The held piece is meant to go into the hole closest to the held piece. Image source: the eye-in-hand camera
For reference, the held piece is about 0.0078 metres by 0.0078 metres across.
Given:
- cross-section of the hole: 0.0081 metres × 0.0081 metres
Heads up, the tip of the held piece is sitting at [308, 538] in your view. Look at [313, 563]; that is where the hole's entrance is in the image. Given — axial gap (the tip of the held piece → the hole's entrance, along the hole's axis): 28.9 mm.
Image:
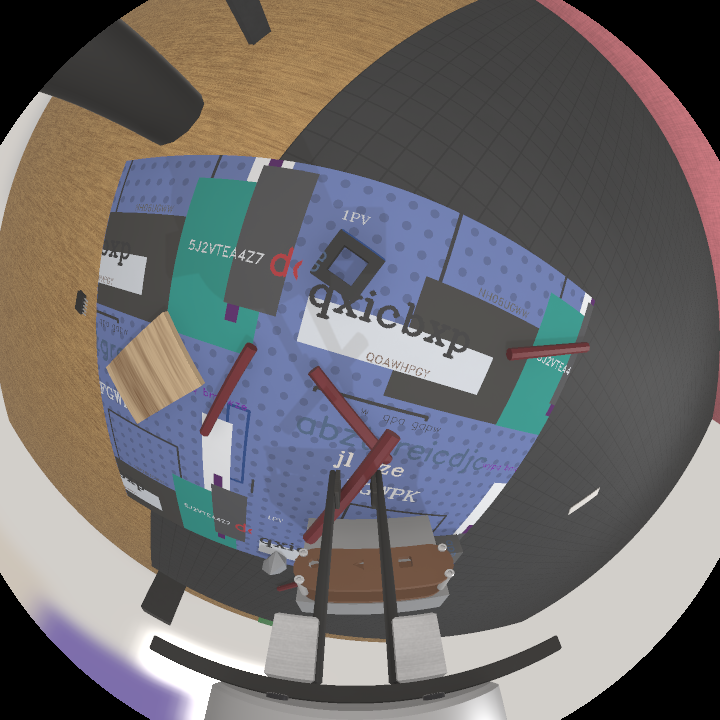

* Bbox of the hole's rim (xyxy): [307, 558, 320, 568]
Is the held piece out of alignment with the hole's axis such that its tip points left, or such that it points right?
Left
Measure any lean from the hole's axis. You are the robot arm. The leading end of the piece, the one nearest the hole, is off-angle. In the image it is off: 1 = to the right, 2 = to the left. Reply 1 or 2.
2
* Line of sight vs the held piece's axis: 47°
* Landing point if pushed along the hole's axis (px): [314, 560]
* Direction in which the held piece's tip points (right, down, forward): [-0.54, 0.84, 0.09]
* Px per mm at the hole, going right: 1.5
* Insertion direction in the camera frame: [0.00, 0.95, 0.30]
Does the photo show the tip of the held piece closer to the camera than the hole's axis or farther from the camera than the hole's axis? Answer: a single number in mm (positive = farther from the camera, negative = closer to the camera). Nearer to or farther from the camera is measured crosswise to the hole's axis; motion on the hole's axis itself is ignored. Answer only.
2.3
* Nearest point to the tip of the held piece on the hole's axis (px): [308, 542]
